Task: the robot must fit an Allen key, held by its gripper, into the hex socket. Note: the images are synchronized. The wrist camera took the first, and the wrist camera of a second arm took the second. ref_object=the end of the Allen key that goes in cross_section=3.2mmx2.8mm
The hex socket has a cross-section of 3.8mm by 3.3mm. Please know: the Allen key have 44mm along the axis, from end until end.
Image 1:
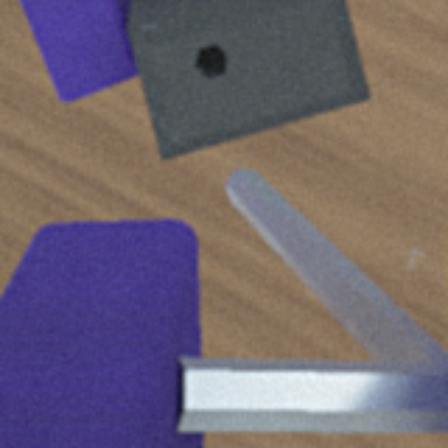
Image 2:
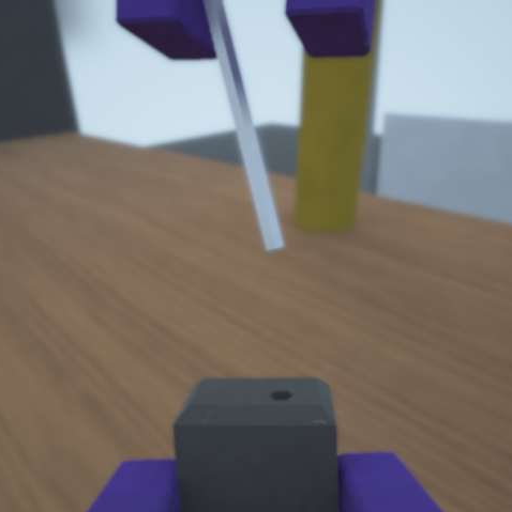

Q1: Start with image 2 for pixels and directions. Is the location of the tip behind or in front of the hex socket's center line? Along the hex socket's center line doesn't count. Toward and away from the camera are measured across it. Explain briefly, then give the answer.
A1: Image 2: tip at [275, 249], hex socket at [281, 395]
Image 1: tip at [242, 185], hex socket at [212, 61]
Let g be the gap along the axis, d the offset away from image 2's camera, and s the offset to the right in image 2
s ≈ 0.0 mm
In image 2 it looks 22.4 mm out along the axis: 0.91 g + 0.4 d = 22.4
In image 1 it looks 10.7 mm out along the axis: 0.23 g + 0.97 d + 0.12 s = 10.7
Solving: g = 22.1 mm, d = 5.8 mm
Answer: Behind
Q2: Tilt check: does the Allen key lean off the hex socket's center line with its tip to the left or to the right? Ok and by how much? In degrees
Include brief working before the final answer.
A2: Tip at [275, 249]
30 mm back along its center line: [227, 57]
If it were straight, that would be at [267, 49]
The difference has a component of 40.8 px to the left
At about 6.66 px/mm, that's 40.8 / 6.66 = 6.1 mm
Its tail end leans asin(6.1 / 30) = 12° that way, so its tip points to the right
Answer: 12° right
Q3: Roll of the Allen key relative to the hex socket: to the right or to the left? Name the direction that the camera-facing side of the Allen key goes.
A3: Left
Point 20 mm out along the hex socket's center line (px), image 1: [221, 114]
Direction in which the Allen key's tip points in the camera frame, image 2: [0.25, 0.96, 0.12]
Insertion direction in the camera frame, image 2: [0.05, 0.99, 0.14]
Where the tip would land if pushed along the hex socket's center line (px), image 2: [280, 380]
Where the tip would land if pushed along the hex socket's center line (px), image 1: [228, 115]
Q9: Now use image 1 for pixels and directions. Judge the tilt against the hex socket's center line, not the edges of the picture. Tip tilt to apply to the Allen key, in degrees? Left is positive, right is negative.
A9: -11°
